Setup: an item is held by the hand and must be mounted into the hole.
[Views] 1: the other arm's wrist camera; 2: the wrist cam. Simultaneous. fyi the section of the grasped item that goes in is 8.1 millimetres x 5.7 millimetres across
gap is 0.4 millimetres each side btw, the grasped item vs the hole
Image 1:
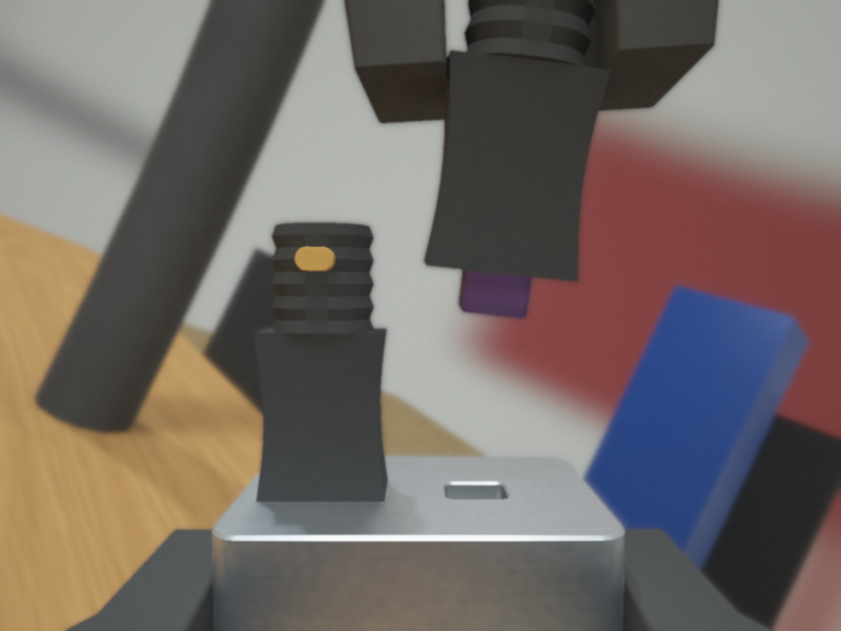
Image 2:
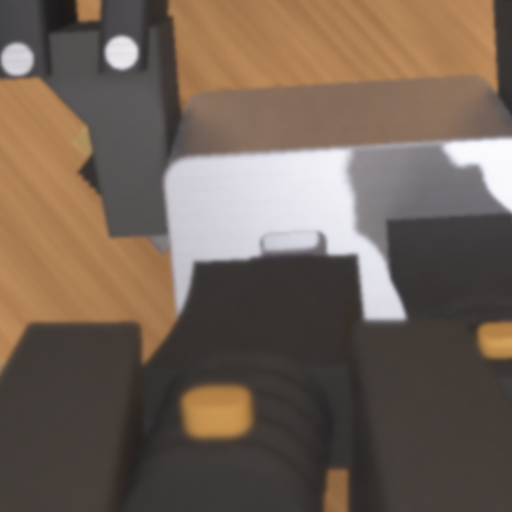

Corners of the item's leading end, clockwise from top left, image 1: (458, 306), (517, 312), (526, 319), (462, 312)
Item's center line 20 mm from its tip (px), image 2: (260, 367)
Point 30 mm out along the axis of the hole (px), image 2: (297, 385)
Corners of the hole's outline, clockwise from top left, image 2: (261, 235), (324, 231), (327, 274), (264, 277)
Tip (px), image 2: (284, 277)

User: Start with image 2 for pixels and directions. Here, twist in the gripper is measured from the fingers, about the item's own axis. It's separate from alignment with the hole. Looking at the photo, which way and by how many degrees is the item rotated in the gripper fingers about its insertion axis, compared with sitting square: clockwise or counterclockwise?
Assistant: counterclockwise, 6°

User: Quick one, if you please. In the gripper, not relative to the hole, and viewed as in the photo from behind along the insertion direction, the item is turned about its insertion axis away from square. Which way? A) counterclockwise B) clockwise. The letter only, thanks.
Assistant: A
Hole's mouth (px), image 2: (294, 254)
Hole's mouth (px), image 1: (475, 490)

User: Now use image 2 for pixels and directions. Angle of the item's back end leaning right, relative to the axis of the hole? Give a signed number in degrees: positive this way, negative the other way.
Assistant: -6

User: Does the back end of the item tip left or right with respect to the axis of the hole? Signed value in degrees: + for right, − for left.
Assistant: -6

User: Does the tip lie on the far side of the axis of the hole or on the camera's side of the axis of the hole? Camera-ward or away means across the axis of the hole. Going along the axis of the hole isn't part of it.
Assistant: Camera's side

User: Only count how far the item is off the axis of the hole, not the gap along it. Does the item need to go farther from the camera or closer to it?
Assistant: Farther from the camera, by 11 mm.
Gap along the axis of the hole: 27 mm

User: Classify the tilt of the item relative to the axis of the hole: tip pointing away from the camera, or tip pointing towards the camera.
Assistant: Away

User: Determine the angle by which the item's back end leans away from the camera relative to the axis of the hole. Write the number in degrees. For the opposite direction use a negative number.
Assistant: -5
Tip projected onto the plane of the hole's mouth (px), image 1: (489, 522)
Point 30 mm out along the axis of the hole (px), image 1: (477, 285)
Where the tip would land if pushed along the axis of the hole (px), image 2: (284, 180)
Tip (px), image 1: (491, 312)

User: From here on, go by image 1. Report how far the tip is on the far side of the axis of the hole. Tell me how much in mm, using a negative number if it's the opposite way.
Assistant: -11

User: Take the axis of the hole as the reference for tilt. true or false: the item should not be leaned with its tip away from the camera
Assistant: true

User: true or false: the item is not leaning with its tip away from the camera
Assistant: false
